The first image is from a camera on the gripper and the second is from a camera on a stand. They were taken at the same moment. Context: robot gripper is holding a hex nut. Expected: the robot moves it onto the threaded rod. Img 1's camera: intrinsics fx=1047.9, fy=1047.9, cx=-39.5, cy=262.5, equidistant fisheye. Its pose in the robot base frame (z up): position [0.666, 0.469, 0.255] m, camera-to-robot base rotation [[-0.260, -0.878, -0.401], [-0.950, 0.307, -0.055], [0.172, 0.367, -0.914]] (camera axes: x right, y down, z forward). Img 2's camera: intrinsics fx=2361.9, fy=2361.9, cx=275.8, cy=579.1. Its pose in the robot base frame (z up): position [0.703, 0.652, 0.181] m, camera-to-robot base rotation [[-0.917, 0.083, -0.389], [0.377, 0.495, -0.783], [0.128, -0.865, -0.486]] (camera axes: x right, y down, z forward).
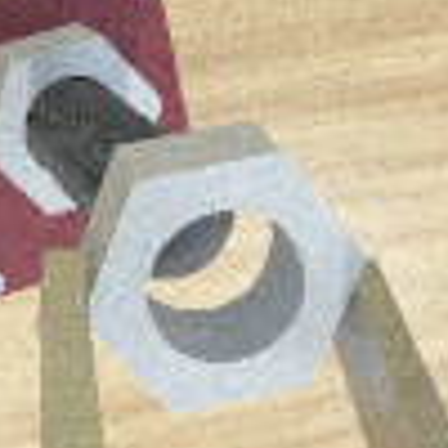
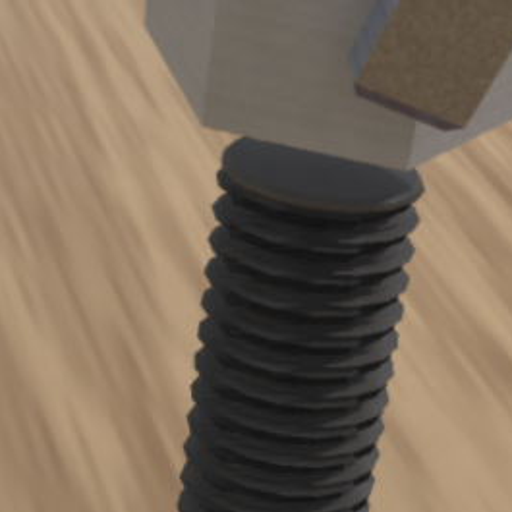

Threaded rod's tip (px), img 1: [176, 220]
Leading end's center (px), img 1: [200, 242]
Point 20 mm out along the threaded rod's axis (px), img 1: [221, 262]
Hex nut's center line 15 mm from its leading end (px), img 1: [219, 275]
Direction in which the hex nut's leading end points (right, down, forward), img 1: [0.01, -0.36, 0.93]
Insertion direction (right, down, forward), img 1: [-0.17, -0.37, 0.91]
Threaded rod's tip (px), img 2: [323, 162]
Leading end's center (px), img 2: [336, 69]
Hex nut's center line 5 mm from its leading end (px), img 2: [343, 28]
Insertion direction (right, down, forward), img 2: [-0.13, 0.86, 0.49]
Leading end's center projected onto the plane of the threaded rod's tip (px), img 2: [323, 162]
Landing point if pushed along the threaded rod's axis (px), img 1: [176, 220]
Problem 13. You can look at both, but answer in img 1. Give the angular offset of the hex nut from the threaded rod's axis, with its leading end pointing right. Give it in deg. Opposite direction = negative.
+10
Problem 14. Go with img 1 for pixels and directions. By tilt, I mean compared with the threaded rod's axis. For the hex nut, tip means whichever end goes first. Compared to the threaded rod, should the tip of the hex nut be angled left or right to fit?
Left.
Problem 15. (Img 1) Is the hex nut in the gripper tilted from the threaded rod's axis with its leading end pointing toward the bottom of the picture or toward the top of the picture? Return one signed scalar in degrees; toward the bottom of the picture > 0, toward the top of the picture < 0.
+1
